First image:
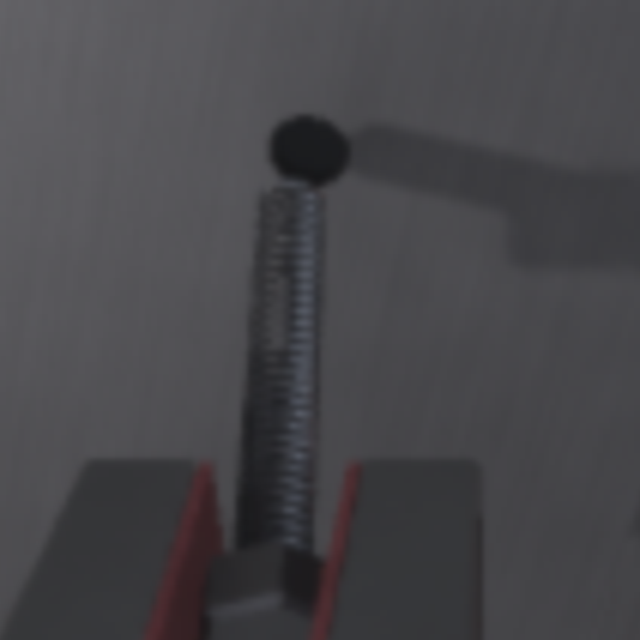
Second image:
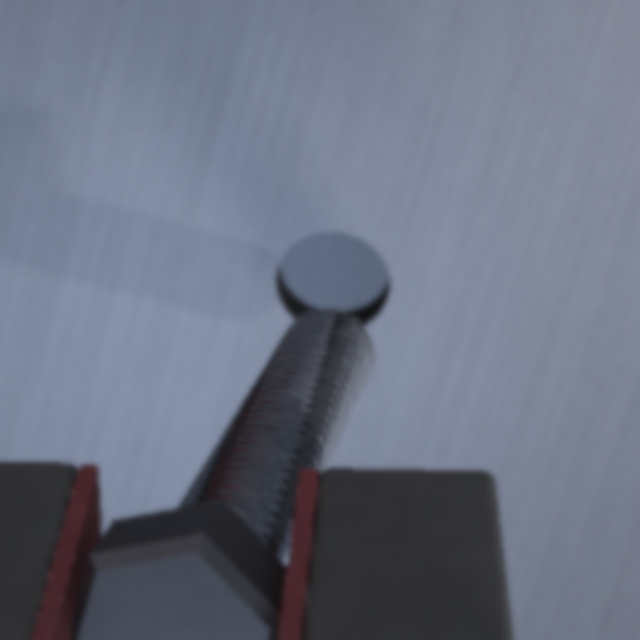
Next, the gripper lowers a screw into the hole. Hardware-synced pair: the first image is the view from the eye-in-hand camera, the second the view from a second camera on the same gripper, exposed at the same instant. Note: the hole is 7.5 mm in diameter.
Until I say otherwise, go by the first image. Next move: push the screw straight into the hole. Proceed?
No. Tilt the screw's back end 9.4° left and 10.2° to the near side, pivoting on its tip. Then push it straight in.
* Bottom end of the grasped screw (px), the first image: [291, 201]
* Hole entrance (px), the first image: [309, 152]
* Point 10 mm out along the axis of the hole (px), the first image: [291, 209]
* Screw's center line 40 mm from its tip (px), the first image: [271, 587]
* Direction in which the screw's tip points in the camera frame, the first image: [-0.10, -0.67, 0.73]
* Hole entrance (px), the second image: [333, 283]
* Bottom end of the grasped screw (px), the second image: [328, 352]
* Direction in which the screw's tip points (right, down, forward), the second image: [0.17, -0.14, 0.97]
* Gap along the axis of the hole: 9 mm
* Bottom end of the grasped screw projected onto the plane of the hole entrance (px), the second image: [336, 284]
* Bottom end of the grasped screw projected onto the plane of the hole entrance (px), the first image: [306, 151]
